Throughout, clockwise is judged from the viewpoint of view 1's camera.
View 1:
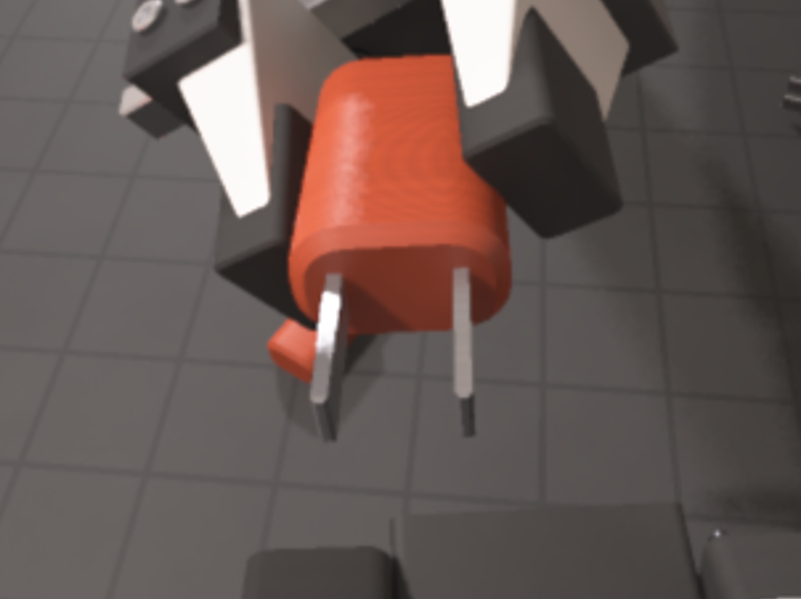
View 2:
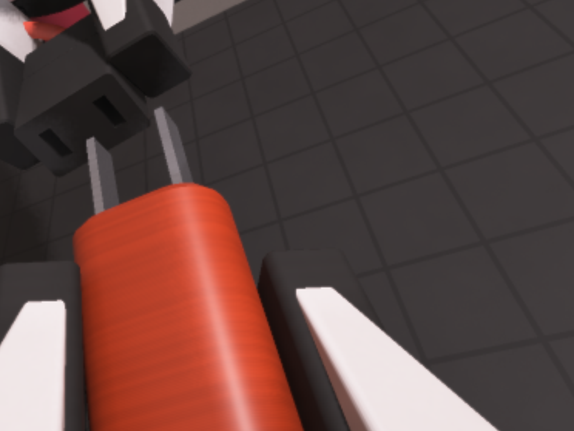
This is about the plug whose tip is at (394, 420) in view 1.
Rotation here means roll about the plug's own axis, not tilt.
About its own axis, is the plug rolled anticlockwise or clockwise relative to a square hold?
Clockwise

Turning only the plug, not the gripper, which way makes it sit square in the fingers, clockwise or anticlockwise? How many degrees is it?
Anticlockwise, 28°
